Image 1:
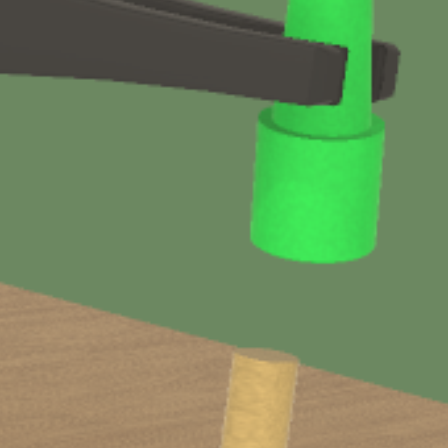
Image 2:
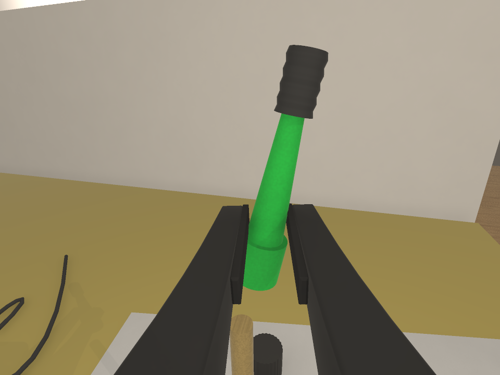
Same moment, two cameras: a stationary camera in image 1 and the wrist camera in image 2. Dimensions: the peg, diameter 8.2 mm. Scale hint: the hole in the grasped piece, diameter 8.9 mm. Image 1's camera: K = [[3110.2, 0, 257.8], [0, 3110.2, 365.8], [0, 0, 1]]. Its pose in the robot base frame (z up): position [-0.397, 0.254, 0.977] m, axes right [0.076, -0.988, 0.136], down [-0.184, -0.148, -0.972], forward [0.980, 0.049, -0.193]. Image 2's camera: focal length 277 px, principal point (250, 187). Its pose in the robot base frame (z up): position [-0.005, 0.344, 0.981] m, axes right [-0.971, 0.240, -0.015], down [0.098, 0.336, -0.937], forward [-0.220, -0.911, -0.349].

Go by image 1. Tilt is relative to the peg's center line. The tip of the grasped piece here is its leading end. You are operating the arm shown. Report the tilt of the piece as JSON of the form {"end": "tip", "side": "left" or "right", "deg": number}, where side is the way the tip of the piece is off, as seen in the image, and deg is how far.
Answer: {"end": "tip", "side": "right", "deg": 4}
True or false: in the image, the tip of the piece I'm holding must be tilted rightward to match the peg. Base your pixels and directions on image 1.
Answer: False
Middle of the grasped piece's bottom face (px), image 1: (312, 242)
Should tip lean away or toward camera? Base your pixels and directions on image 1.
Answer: toward
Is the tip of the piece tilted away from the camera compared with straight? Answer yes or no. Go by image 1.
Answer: yes
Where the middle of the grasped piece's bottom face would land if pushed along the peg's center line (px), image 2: (255, 311)
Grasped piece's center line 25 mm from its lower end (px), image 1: (327, 42)
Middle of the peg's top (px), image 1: (266, 355)
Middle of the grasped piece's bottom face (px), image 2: (255, 275)
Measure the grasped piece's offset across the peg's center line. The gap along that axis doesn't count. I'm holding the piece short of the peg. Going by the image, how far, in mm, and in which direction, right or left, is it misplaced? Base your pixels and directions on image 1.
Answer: 4 mm, right
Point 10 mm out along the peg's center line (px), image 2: (240, 300)
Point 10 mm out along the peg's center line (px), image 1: (277, 276)
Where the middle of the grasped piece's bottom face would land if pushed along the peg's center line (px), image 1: (294, 369)
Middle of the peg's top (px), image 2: (241, 323)
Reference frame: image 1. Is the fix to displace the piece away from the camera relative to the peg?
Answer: Yes
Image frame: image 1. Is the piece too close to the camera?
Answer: Yes.
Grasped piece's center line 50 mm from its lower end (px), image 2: (289, 129)
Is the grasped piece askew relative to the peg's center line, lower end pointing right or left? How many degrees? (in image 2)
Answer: Left, 11°
